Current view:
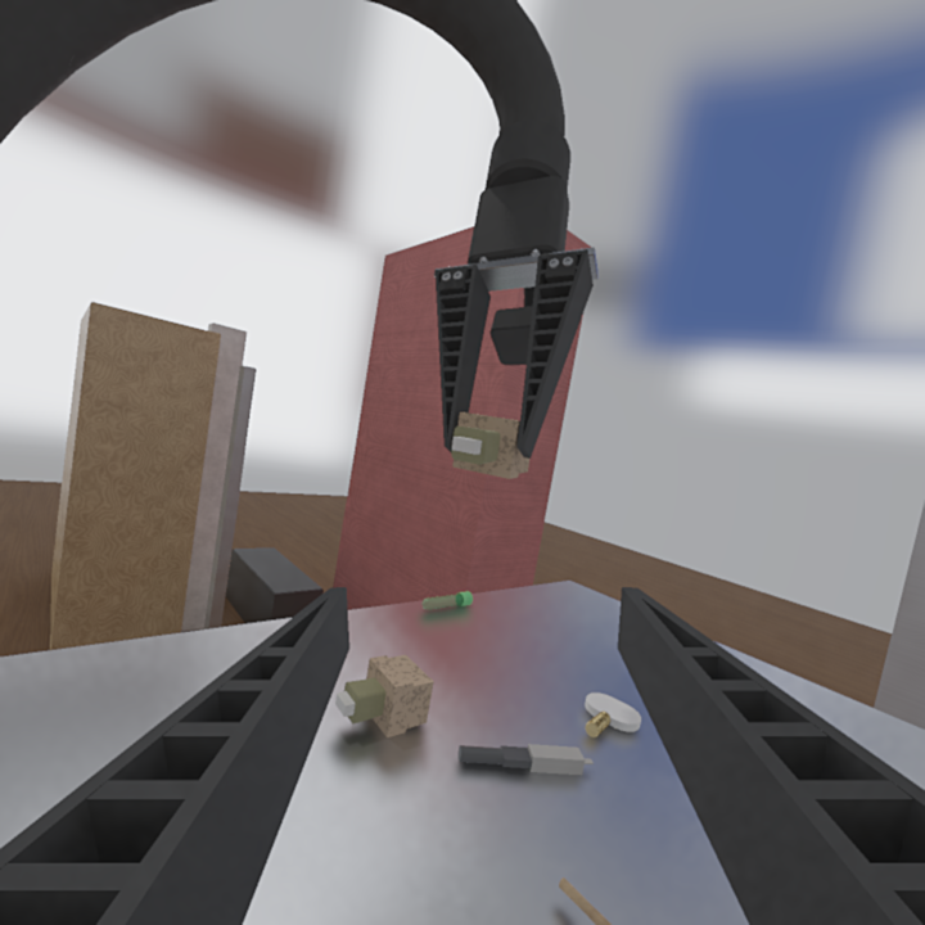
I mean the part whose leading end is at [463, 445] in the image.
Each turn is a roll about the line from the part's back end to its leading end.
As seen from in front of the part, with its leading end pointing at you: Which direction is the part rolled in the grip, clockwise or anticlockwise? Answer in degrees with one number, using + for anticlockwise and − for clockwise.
-8.3
